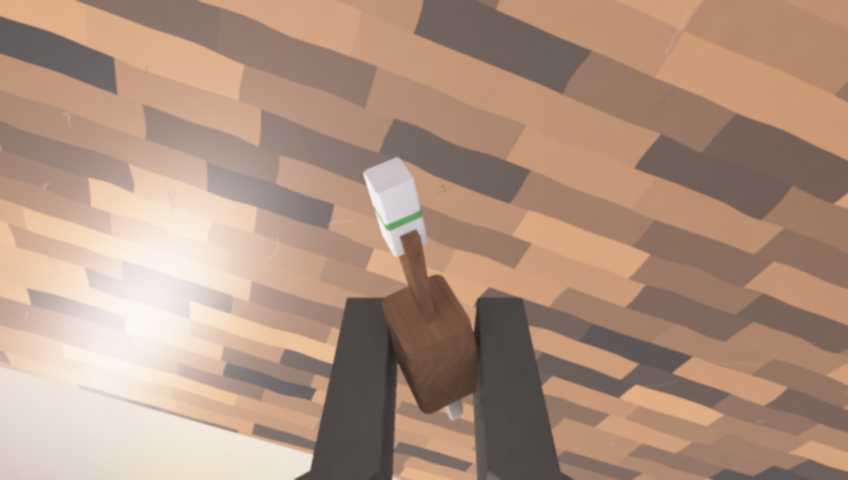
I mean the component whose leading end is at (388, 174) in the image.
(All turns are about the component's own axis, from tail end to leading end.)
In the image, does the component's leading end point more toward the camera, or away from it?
toward
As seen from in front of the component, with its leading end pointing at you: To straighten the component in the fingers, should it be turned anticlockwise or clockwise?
clockwise
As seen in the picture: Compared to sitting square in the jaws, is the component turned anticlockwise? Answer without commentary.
yes
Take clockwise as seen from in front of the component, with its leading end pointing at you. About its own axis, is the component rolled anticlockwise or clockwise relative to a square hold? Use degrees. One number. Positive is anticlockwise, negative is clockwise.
+25
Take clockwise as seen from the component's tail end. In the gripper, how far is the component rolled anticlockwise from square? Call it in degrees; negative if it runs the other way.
-25
